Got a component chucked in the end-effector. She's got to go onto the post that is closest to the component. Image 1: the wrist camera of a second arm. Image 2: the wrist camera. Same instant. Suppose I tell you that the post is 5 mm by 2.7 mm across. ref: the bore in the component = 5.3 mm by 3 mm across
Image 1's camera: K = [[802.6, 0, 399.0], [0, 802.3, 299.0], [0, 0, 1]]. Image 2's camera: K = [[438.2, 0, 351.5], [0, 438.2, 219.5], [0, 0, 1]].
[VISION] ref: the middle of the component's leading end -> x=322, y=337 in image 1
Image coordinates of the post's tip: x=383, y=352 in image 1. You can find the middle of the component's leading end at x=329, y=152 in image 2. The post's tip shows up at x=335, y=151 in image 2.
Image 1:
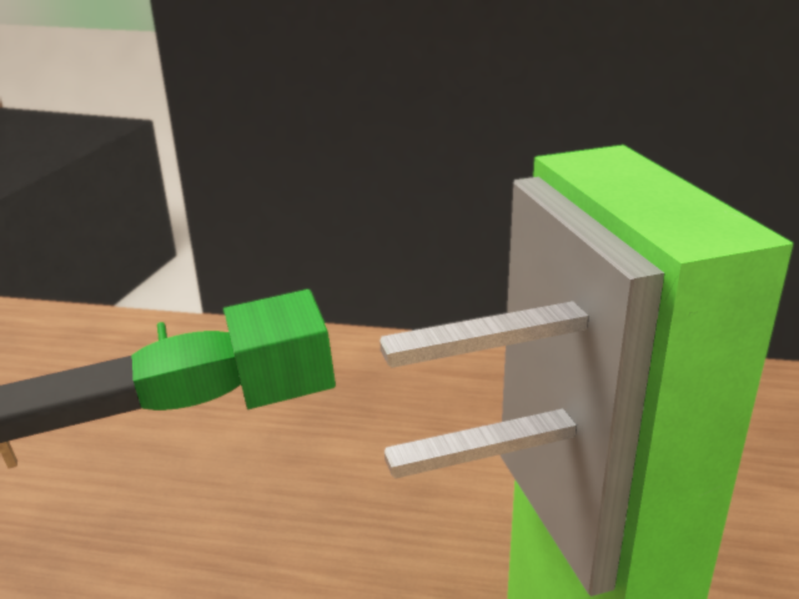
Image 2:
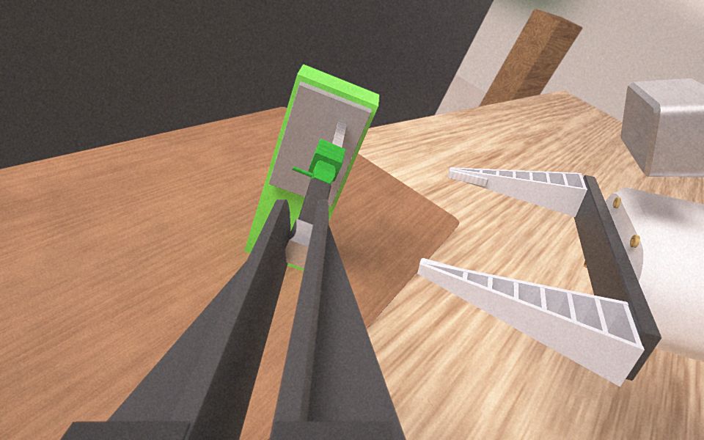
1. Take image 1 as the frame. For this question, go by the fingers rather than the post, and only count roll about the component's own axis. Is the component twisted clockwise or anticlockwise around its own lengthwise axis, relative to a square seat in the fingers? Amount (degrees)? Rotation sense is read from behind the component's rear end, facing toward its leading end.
clockwise, 23 deg
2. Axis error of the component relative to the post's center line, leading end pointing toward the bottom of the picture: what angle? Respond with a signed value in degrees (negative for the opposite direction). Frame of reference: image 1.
-3
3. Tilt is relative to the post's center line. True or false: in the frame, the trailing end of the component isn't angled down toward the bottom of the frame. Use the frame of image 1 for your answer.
False
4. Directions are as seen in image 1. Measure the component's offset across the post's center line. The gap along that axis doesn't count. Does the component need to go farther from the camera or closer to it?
Closer to the camera, by 1.0 mm.
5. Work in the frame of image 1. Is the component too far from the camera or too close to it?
Too far from the camera, by 1.0 mm.
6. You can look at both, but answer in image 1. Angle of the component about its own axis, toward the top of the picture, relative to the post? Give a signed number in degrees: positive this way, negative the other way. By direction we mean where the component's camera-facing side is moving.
-2
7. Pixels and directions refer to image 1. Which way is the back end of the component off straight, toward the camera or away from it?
Away from the camera, by 2°.
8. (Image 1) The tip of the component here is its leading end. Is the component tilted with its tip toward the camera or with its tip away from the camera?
It's tilted 2° with its tip toward the camera.
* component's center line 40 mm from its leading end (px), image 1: x=51, y=401
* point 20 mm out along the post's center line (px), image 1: x=254, y=377
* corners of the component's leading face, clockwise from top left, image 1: x=309, y=287, x=328, y=331, x=337, y=389, x=317, y=342
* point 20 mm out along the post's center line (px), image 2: x=330, y=171
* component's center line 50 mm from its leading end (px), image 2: x=311, y=216
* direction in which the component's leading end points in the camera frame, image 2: [0.10, -0.61, 0.79]
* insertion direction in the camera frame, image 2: [0.08, -0.57, 0.82]
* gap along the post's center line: 8.8 mm
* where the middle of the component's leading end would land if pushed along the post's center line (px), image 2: x=331, y=145
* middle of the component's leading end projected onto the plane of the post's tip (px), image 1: x=377, y=327
